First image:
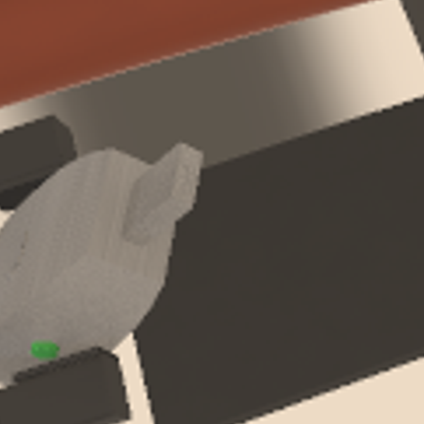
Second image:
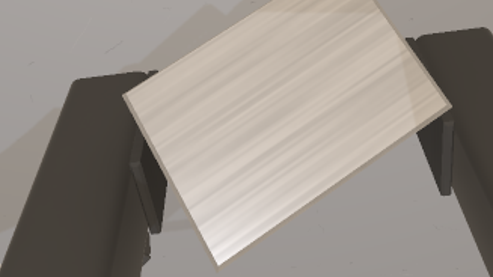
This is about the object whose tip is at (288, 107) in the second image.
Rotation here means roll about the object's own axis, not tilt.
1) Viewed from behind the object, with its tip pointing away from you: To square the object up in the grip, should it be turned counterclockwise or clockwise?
Clockwise
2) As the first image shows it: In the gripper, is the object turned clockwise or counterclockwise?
Clockwise
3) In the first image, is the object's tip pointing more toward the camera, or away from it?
Toward
